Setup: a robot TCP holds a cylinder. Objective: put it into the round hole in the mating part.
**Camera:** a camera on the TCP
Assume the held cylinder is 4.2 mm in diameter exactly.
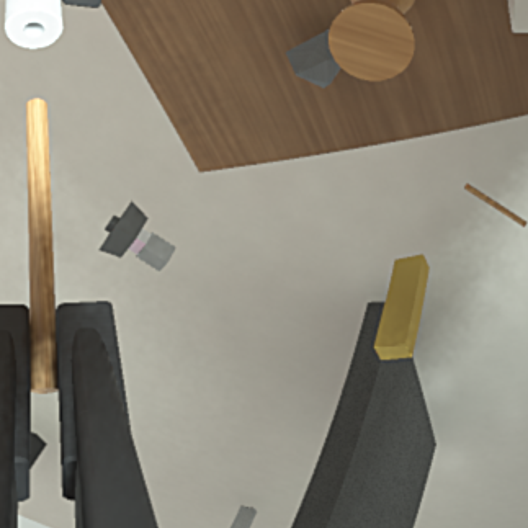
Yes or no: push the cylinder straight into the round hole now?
Yes. It's lined up and straight, so push it straight in.
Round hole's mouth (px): [33, 29]
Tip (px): [36, 105]
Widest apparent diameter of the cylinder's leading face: 21 px
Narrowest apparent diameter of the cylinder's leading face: 13 px
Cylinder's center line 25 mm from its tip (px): [40, 218]
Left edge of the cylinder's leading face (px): [25, 106]
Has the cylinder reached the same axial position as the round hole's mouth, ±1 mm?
No
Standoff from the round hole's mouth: 21 mm
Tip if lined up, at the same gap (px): [36, 105]
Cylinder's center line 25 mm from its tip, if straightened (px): [39, 218]
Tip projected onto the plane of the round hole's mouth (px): [33, 30]
